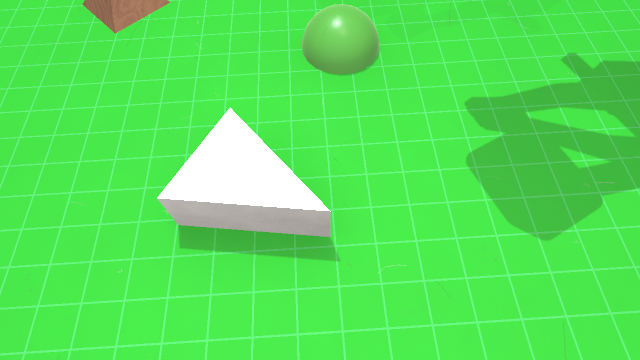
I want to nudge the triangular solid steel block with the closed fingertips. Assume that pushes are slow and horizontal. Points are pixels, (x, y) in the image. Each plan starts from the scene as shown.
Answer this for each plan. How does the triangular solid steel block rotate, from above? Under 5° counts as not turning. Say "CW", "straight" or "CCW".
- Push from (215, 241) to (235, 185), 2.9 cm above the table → straight
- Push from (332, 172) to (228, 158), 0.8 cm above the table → CCW
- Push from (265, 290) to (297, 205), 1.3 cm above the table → CCW
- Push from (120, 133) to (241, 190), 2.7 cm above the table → CCW
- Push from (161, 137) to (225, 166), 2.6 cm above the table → straight
